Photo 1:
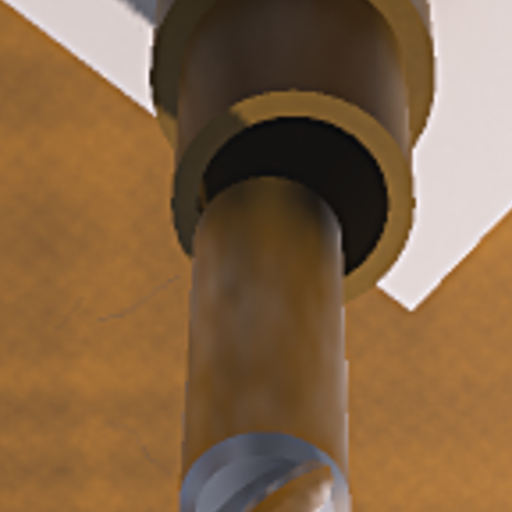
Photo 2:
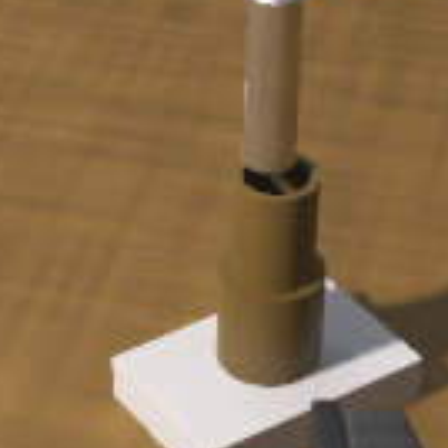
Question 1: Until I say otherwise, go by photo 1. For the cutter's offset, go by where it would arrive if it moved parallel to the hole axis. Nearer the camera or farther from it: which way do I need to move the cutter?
Nearer the camera.

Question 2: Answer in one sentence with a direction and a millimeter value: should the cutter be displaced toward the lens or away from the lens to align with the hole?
It should be displaced 1.7 mm toward the lens.

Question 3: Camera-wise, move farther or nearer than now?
Nearer

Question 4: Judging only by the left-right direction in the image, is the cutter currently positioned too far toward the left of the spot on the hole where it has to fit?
Yes

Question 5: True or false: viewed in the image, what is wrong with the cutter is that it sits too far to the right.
False
